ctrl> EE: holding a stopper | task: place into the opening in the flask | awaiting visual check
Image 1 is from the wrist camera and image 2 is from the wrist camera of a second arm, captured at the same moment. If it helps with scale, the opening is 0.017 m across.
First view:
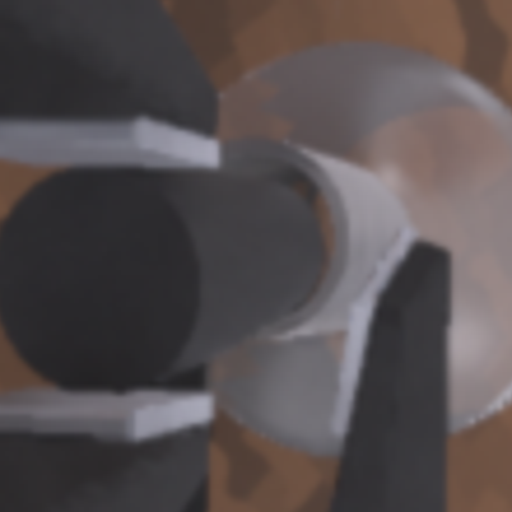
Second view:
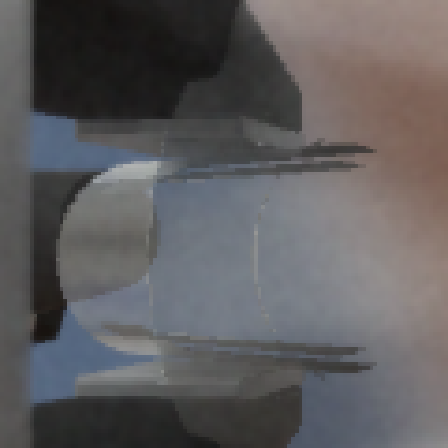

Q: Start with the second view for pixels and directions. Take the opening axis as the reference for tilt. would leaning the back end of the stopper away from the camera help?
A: yes
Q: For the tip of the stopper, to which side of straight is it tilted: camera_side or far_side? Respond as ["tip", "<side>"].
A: ["tip", "far_side"]
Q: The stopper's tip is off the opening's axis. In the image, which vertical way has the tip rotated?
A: Up
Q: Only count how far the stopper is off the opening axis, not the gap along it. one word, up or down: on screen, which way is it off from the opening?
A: up
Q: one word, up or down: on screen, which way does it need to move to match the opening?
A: down
